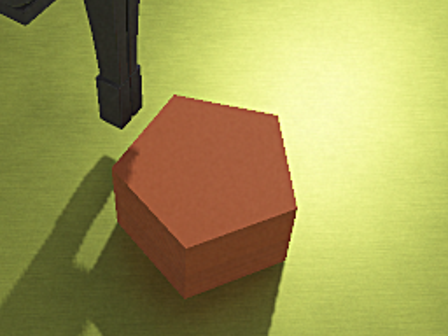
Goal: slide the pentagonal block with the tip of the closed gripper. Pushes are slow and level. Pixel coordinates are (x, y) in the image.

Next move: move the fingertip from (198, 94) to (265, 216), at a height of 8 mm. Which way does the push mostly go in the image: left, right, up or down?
down

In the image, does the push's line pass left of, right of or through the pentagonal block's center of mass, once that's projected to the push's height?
Right of it

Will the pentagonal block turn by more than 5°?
Yes.
